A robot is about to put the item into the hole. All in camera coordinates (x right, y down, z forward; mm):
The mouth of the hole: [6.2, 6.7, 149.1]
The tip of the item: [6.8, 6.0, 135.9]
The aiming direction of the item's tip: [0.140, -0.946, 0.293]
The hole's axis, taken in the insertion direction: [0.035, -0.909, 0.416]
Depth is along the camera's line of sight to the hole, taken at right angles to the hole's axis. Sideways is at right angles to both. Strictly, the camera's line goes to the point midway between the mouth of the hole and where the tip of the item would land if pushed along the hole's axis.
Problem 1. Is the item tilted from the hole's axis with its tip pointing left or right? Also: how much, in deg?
right, 6 degrees
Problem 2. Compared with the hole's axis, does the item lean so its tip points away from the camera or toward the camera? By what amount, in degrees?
toward, 7 degrees
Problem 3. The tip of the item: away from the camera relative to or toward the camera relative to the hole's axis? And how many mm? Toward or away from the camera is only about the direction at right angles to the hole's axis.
toward, 12 mm
